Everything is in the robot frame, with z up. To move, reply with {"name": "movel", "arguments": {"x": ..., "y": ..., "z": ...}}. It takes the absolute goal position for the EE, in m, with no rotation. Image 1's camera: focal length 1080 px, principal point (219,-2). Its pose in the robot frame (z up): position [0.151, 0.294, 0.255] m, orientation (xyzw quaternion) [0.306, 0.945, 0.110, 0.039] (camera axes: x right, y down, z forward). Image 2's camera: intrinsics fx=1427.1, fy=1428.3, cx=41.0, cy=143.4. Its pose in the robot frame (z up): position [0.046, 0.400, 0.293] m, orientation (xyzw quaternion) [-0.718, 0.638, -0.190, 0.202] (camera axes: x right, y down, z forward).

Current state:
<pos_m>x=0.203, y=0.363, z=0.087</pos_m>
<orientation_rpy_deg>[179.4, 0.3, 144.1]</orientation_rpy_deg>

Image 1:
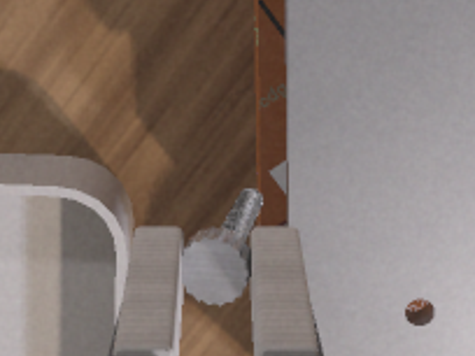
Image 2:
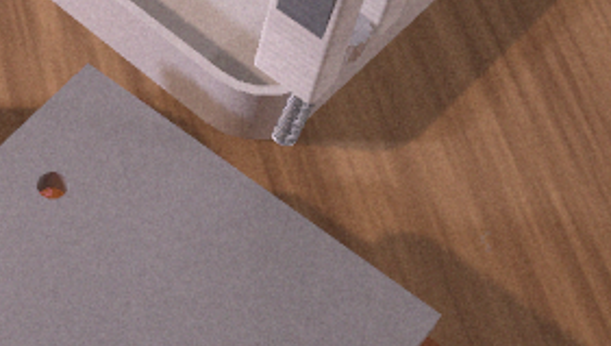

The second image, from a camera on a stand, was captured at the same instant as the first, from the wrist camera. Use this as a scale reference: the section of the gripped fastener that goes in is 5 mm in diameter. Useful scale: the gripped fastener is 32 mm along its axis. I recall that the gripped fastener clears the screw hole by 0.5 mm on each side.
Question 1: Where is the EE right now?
x=0.203, y=0.363, z=0.087
